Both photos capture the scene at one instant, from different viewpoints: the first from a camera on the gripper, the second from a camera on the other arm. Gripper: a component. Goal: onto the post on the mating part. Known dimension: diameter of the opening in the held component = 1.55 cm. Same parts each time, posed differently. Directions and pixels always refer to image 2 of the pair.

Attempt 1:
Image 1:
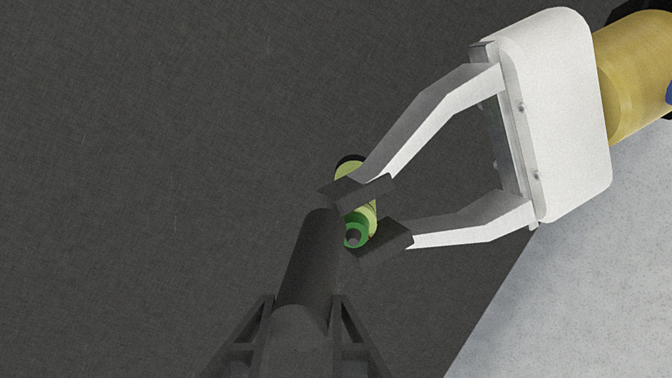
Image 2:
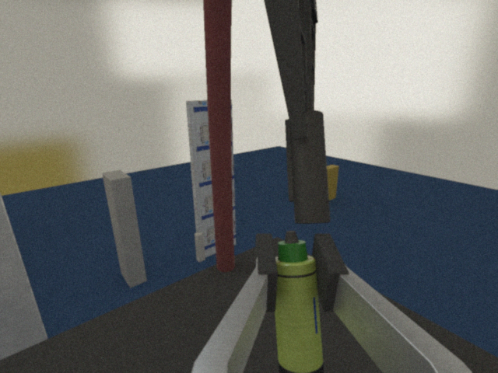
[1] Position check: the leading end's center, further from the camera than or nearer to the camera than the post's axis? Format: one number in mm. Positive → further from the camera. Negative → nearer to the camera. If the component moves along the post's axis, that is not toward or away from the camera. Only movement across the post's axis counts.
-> 9.7

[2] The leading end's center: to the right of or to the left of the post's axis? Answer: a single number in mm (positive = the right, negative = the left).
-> 10.7

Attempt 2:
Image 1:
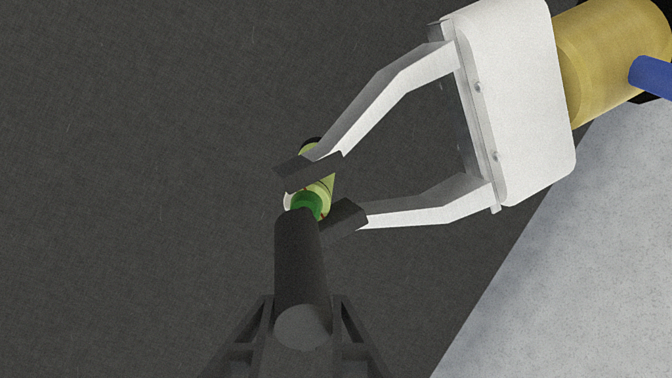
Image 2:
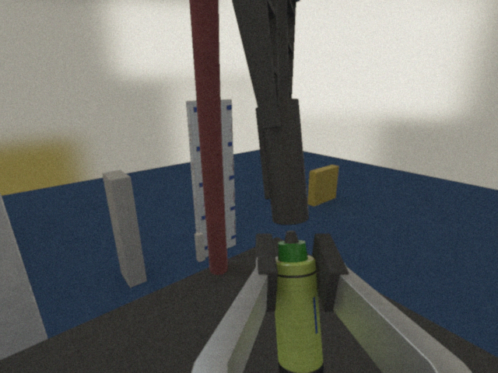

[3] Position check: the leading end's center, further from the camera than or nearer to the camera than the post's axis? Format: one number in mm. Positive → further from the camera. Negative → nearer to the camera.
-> 2.0

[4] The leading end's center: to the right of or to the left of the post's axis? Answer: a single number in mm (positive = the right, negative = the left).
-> 0.3

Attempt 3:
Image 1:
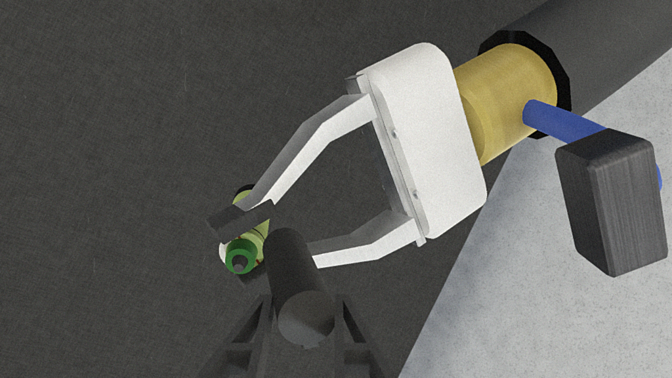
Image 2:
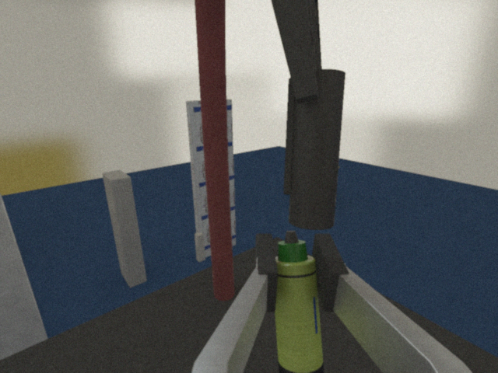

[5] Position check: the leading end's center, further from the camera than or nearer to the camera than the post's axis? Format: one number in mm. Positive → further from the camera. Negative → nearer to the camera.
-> -21.8

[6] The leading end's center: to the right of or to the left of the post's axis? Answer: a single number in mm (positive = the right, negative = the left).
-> 8.8

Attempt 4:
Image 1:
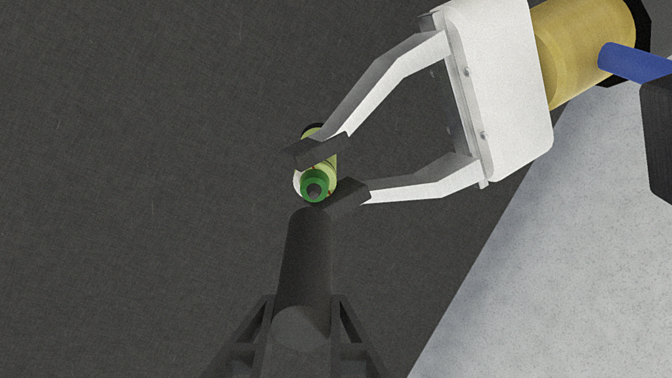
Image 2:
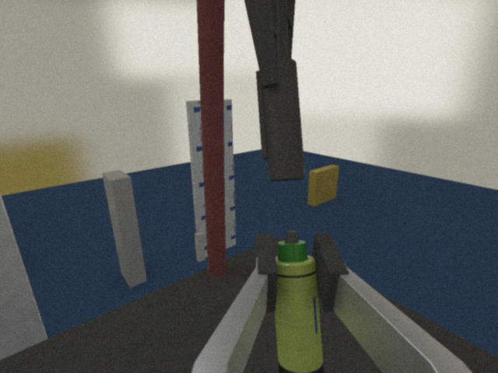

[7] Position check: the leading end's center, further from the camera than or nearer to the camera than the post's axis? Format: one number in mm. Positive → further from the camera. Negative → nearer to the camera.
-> 0.0

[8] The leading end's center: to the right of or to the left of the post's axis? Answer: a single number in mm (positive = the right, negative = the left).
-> 0.0

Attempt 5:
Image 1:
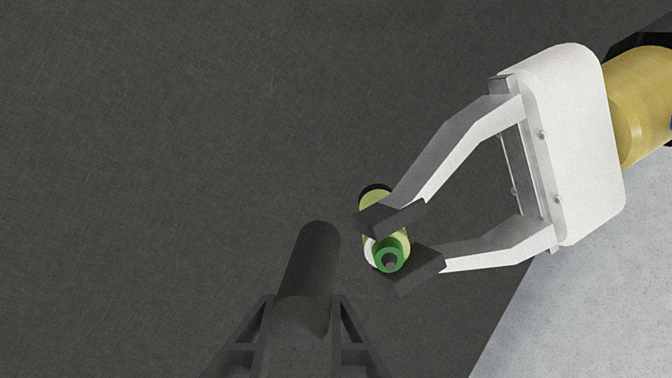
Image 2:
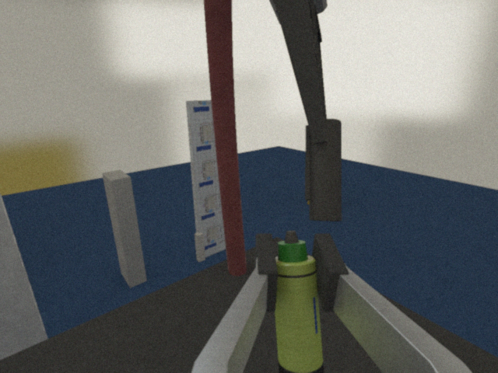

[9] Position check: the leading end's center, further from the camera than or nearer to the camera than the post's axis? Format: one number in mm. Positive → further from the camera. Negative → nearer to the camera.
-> 27.2

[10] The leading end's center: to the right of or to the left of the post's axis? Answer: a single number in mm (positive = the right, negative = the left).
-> 17.7

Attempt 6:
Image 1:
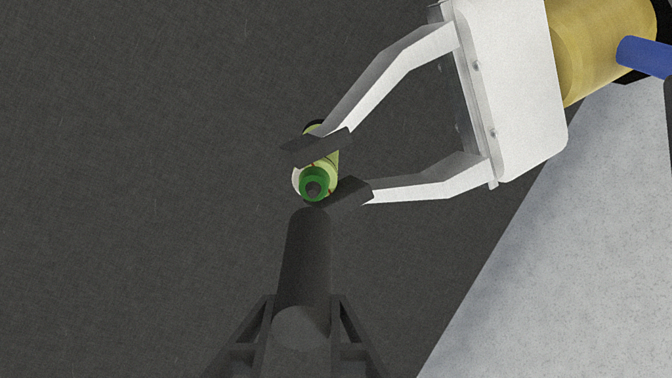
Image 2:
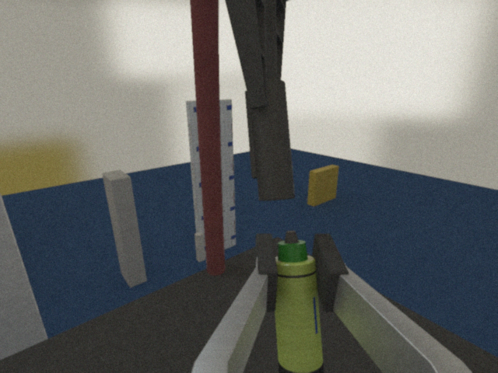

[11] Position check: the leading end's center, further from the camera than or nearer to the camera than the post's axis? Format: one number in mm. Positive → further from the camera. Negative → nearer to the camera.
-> 1.0

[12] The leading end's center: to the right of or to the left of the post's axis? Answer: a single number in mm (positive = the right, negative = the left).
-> -5.5
